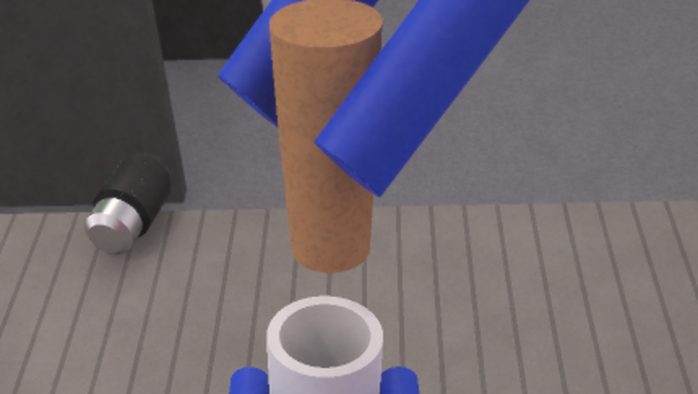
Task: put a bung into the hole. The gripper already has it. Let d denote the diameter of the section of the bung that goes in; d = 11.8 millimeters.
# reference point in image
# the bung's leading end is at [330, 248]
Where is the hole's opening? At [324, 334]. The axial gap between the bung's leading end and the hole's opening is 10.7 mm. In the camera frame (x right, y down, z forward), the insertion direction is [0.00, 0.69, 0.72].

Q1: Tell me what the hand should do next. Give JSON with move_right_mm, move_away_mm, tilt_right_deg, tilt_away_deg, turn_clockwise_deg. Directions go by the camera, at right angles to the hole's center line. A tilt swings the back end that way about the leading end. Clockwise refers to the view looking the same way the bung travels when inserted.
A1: {"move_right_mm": -0.7, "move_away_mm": -5.4, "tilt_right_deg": 2, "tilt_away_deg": -2, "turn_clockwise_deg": 0}

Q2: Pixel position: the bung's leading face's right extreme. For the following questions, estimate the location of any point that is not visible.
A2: [369, 248]

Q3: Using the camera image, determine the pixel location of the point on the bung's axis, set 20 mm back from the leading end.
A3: [327, 112]

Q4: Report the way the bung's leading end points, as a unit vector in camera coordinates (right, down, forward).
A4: [0.03, 0.72, 0.70]

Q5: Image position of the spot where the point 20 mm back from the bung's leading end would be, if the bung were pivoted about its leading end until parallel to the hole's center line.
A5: [332, 116]

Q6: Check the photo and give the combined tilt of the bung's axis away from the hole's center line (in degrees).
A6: 3
